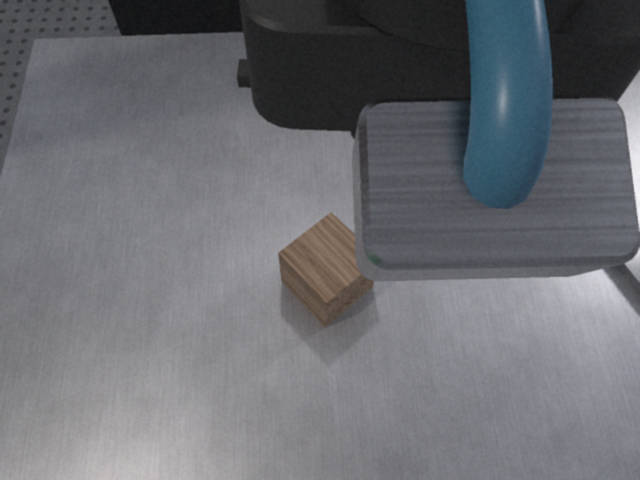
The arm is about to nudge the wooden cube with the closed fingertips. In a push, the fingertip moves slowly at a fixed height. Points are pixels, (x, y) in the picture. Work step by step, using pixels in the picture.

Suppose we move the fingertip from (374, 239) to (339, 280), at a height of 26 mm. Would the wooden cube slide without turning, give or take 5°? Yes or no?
Center of mass: (327, 270)
Looking along the push, its line passes 11 mm left of the center of mass.
Pushing on the left turns it clockwise.
Answer: No
